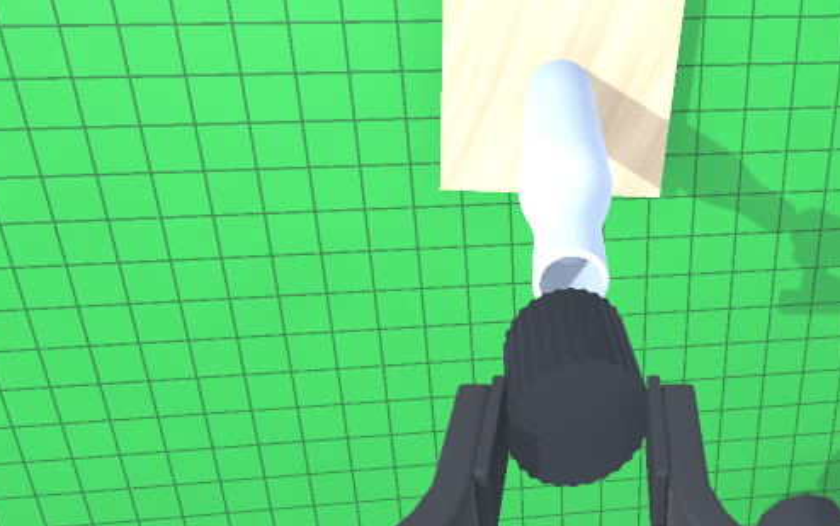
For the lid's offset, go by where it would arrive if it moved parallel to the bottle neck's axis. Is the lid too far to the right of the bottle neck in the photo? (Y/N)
N

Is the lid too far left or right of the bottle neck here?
left

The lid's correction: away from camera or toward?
Away from the camera.

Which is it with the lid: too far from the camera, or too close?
Too close to the camera, 5 mm.

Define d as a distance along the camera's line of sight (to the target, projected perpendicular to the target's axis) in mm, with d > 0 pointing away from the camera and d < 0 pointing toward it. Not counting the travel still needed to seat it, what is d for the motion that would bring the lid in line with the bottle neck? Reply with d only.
5

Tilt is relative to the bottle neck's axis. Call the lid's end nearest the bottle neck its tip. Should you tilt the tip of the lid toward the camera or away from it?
toward

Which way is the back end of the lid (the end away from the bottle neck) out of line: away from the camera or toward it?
Toward it

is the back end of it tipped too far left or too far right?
right

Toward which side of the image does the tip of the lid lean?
Left

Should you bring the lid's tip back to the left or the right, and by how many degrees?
The right, 6°
